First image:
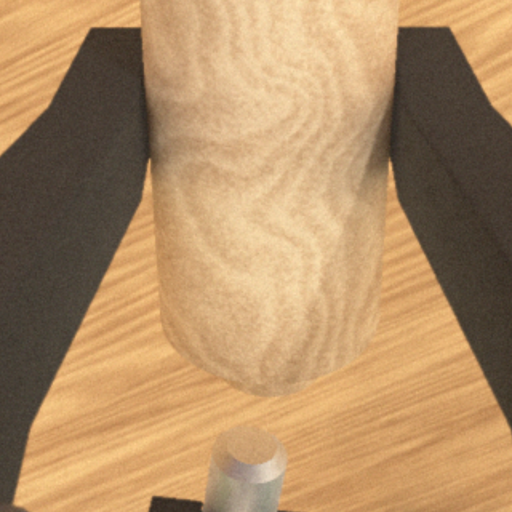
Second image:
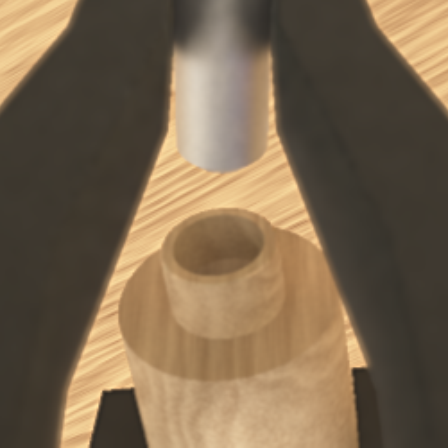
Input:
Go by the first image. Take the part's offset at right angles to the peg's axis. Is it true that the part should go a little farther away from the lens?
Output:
No
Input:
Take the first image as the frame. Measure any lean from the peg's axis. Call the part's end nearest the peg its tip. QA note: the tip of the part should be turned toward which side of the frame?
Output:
Left
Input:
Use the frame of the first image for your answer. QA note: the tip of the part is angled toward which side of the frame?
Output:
Right
